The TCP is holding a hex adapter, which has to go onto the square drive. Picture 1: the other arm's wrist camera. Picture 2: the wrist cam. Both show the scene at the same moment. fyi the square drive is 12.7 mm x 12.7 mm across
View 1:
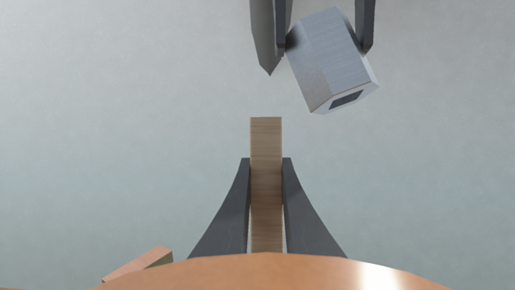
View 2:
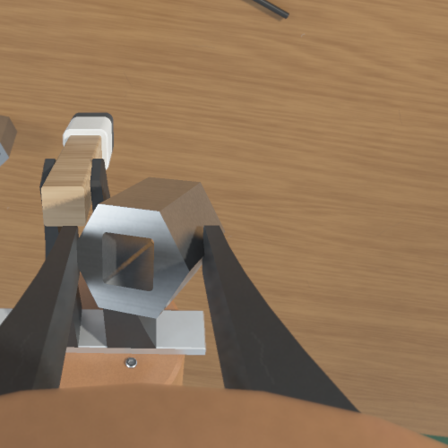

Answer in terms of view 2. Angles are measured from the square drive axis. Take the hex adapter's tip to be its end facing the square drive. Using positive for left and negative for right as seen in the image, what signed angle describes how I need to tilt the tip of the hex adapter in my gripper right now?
21.1°
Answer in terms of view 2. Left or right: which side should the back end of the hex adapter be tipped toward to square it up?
Right
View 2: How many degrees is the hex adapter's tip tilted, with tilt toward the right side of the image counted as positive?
21.1°
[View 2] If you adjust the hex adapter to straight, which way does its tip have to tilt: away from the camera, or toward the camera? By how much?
Toward the camera, 2.9 degrees
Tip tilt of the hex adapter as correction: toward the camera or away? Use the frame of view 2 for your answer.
As correction, the tip should be tilted 2.9° toward the camera.
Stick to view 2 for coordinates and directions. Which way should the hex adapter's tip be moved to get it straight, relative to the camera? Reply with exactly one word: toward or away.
toward
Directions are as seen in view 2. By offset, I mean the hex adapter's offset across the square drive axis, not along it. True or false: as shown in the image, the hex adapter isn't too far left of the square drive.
True
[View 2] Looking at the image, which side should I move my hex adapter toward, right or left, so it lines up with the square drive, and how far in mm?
Left, 32 mm
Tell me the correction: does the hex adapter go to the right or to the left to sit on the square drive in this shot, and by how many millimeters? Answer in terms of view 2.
To the left, 32 millimeters
